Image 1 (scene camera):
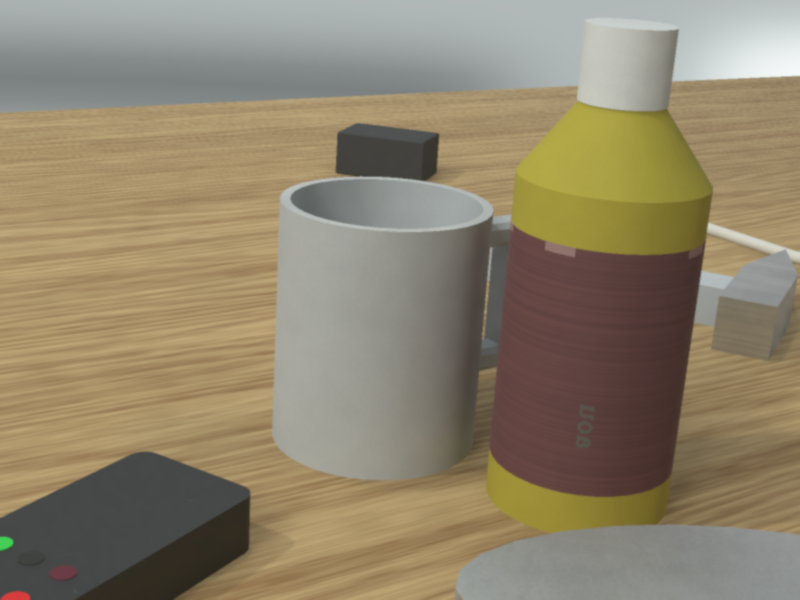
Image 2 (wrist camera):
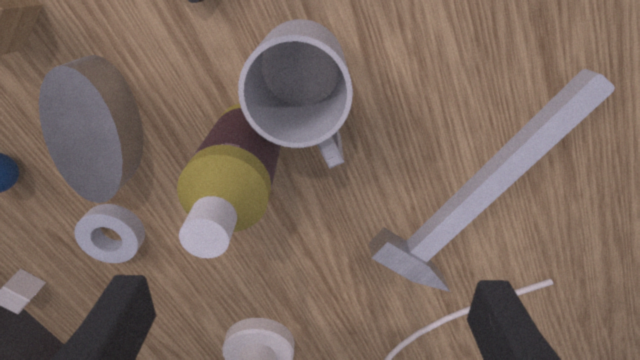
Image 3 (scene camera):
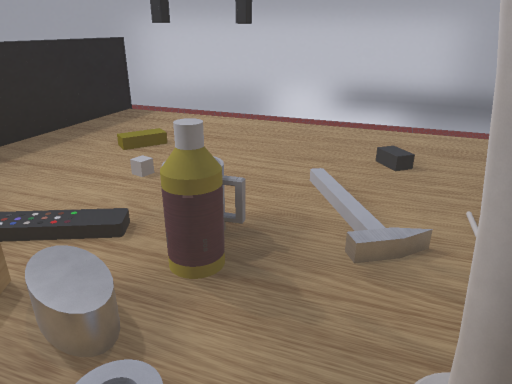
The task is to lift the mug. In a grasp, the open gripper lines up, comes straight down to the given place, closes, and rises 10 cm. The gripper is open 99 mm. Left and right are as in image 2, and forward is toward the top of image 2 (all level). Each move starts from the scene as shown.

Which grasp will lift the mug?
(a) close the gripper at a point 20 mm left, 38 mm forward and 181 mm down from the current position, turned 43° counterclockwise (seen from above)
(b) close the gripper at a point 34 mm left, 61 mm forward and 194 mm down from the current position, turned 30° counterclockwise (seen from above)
(a)

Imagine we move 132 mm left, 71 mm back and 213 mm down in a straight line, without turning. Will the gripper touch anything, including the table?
Yes

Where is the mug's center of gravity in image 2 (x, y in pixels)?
(303, 84)

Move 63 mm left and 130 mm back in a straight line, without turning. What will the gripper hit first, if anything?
Nothing

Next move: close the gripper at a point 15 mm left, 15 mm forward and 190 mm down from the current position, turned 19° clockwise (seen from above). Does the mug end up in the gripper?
Yes

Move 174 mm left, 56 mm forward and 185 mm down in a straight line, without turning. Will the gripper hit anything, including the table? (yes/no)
no

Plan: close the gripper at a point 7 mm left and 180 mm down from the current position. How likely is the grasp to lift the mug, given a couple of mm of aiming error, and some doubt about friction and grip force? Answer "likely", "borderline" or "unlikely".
borderline

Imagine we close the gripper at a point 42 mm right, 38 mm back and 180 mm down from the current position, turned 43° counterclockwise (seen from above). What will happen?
The fingers miss it, and close on air.

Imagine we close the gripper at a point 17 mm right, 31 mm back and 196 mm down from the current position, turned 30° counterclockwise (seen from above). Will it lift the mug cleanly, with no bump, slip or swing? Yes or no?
No

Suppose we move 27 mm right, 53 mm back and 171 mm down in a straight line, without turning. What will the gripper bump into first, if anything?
The bottle

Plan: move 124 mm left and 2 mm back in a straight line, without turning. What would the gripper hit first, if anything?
Nothing
